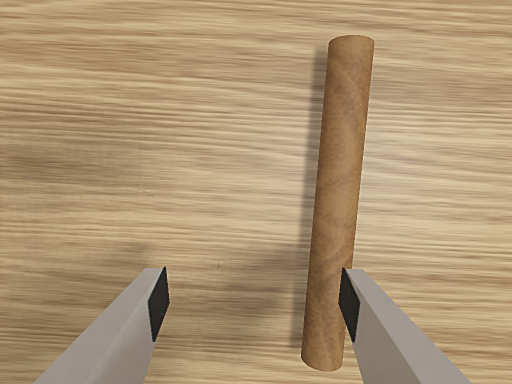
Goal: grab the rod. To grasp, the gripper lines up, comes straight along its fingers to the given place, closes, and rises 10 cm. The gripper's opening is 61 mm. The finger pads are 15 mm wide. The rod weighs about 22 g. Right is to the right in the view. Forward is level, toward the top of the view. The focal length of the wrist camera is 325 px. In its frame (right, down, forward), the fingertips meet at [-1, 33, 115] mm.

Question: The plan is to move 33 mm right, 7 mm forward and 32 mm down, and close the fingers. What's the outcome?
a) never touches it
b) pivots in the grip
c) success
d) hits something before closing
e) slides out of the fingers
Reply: c

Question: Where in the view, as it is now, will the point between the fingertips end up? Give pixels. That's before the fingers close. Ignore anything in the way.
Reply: [327, 243]

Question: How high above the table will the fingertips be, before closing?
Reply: 5 mm
